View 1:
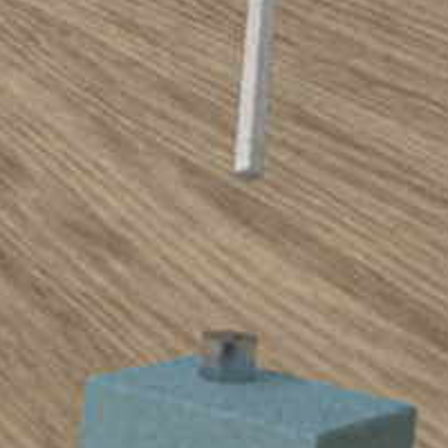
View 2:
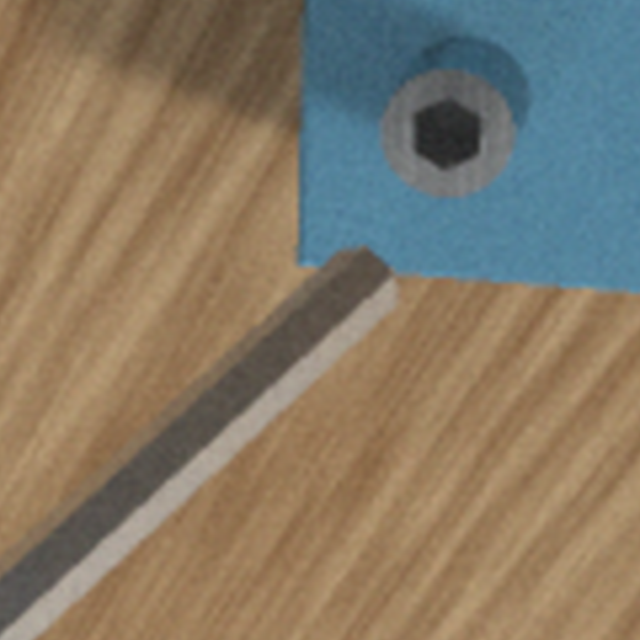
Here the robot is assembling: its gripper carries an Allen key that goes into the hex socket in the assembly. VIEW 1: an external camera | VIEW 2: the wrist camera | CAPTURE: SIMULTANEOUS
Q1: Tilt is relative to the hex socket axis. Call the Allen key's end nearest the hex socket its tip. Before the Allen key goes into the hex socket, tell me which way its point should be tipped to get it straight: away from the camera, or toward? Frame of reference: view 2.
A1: Away

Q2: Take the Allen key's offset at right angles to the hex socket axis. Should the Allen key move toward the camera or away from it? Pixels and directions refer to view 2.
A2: away

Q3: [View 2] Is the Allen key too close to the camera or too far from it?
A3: Too close

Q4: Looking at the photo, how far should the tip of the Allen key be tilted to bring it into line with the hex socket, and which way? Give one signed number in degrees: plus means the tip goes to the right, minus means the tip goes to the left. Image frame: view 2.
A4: -18°

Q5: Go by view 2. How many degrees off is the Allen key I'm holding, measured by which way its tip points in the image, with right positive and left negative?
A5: 18°

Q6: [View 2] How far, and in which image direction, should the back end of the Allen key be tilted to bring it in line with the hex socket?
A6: 18° to the right
